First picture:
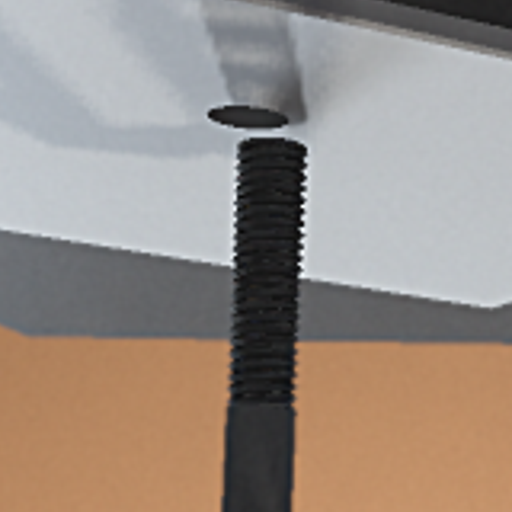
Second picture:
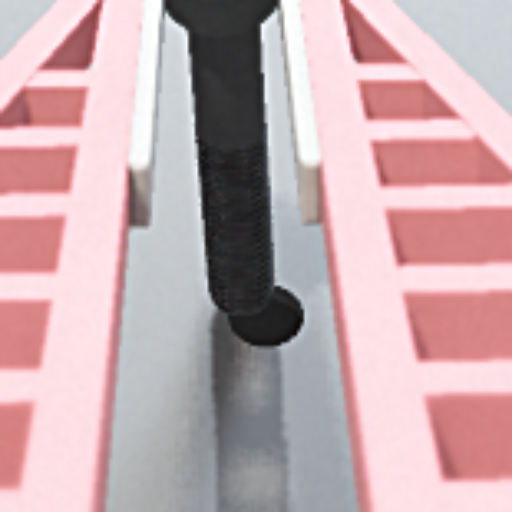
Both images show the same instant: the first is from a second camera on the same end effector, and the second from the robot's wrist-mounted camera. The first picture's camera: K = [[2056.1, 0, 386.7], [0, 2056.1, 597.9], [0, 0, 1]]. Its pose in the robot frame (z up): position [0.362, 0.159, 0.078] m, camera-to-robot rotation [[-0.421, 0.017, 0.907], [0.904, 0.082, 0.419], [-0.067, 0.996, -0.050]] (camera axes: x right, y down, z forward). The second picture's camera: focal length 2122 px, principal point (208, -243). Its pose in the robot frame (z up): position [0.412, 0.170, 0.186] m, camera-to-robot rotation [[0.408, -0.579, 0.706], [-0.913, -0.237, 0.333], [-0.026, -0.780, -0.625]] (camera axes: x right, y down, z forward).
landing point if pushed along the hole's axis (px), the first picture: (274, 124)
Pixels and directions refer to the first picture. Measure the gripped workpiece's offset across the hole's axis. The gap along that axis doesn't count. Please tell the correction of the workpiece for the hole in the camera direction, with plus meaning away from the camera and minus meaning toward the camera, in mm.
-1.2 mm
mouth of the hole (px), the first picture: (248, 117)
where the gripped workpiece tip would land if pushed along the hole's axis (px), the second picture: (242, 302)
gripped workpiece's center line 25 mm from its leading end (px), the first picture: (259, 449)
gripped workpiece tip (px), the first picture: (272, 146)
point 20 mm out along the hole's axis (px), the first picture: (230, 361)
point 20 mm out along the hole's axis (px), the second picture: (264, 164)
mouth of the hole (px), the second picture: (266, 315)
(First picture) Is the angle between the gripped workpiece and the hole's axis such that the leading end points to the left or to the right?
left
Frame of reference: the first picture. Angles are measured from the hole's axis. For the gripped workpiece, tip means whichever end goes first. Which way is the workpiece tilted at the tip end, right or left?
Left
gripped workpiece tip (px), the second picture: (242, 290)
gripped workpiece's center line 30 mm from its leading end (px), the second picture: (225, 52)
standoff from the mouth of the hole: 1.8 mm
